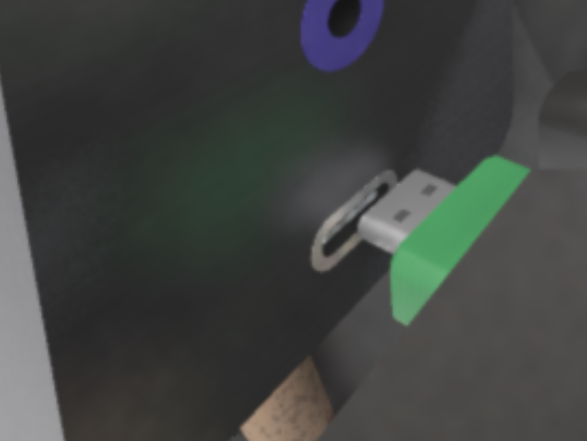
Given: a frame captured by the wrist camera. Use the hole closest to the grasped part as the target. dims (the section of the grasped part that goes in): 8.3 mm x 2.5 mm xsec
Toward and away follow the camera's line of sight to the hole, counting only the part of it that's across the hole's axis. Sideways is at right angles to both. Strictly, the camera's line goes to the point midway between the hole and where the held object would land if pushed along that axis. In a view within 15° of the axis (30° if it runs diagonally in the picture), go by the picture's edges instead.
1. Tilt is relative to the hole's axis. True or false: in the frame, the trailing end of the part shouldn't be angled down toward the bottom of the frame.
True
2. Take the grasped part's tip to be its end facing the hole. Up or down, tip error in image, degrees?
Up 4°
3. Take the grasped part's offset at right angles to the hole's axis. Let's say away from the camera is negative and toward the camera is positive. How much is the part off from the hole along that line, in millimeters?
-1.7 mm
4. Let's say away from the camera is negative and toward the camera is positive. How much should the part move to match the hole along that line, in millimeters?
+1.7 mm
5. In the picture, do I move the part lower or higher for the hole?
Move it lower in the picture.
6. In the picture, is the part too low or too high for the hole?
It's too high in the picture.
